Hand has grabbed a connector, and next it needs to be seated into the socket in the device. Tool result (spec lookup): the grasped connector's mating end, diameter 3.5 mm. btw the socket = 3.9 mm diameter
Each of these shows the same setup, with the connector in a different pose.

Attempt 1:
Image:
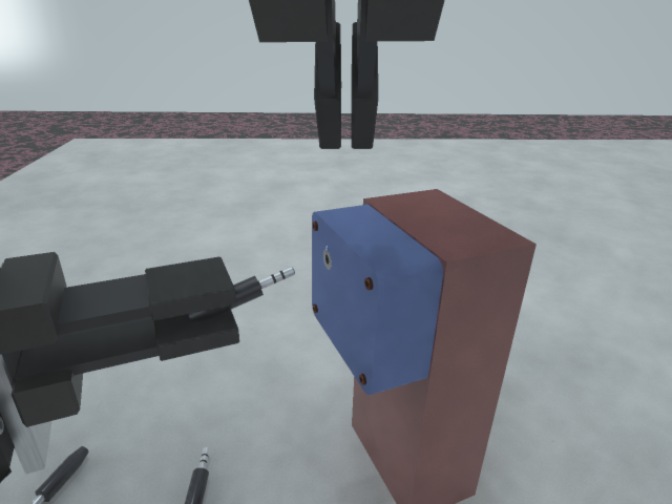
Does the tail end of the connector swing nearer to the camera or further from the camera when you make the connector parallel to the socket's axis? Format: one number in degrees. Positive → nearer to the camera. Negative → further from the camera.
6
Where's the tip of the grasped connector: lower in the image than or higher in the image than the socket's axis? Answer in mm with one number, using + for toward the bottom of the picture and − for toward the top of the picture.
2
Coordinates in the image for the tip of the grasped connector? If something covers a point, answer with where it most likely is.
(293, 270)
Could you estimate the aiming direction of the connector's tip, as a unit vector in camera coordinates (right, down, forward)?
[0.89, -0.39, 0.25]

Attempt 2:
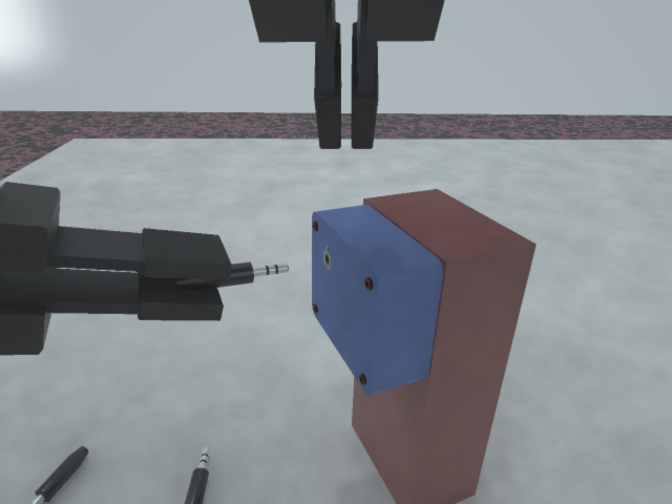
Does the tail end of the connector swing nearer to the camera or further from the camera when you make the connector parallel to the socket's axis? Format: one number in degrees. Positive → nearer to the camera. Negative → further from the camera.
-2
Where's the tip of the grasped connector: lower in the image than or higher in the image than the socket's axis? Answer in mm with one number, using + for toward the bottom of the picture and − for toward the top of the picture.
0
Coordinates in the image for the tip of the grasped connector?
(287, 267)
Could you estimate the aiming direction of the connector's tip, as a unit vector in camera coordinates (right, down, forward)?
[0.92, -0.11, 0.38]

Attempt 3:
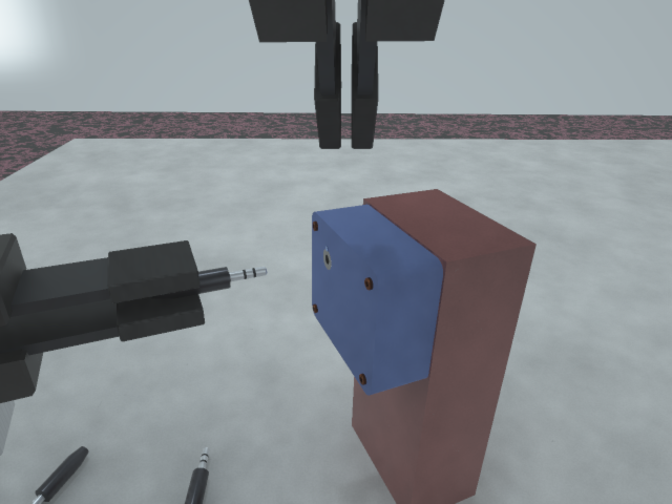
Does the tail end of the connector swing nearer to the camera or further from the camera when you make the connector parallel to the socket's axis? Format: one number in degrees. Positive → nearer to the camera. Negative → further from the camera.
0
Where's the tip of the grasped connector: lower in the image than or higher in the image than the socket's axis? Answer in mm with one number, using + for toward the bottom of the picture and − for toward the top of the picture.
0
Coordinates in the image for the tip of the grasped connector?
(266, 270)
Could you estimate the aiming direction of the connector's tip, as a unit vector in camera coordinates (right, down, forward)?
[0.92, -0.16, 0.36]

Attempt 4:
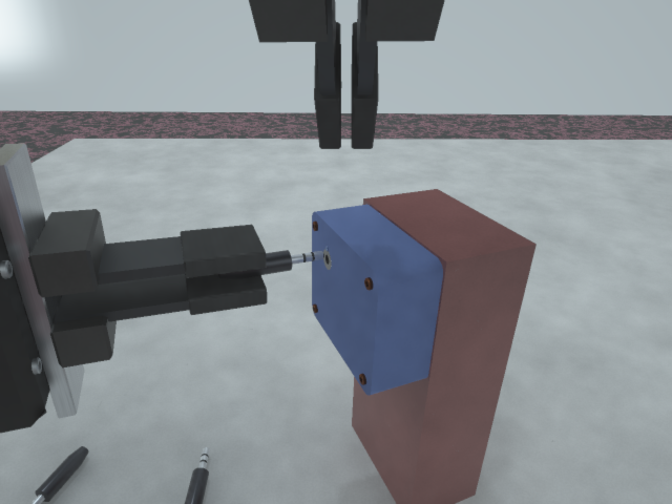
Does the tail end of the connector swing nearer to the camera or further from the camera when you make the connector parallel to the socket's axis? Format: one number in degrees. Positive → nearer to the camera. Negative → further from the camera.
-1
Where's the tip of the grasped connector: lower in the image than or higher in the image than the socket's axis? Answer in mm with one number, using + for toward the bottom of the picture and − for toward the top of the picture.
-2
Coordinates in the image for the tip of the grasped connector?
(323, 254)
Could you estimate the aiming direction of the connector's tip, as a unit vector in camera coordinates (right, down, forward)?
[0.92, -0.14, 0.37]

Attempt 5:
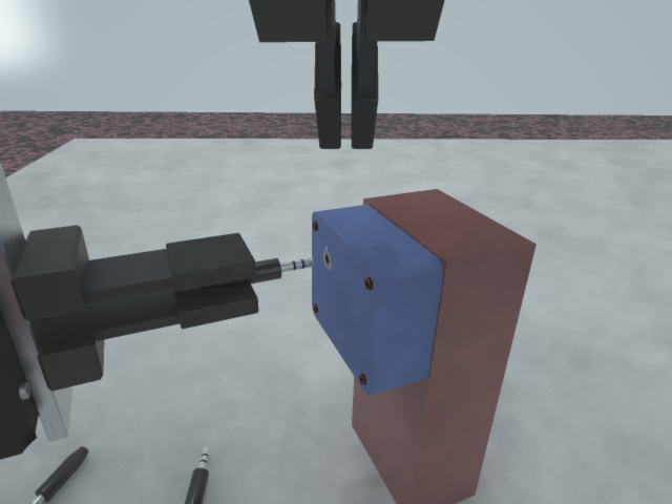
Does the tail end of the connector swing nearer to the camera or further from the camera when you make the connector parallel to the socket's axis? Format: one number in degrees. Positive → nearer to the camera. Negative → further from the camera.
0
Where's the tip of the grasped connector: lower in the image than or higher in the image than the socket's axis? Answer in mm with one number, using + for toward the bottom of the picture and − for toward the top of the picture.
0
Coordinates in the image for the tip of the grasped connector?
(313, 261)
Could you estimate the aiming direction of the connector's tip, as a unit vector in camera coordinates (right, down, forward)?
[0.92, -0.16, 0.36]

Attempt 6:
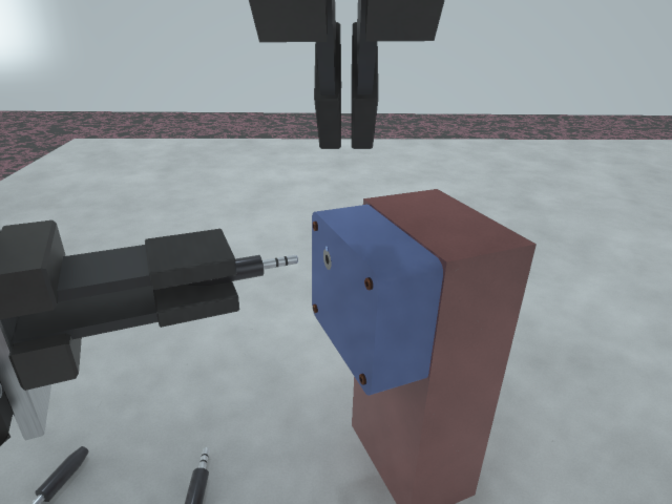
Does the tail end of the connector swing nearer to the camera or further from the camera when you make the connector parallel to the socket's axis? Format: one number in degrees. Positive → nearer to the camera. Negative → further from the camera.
0
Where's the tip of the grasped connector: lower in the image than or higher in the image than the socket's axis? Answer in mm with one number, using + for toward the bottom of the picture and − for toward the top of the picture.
-2
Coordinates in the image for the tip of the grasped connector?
(297, 258)
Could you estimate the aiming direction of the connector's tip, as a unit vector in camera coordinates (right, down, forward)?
[0.92, -0.16, 0.36]
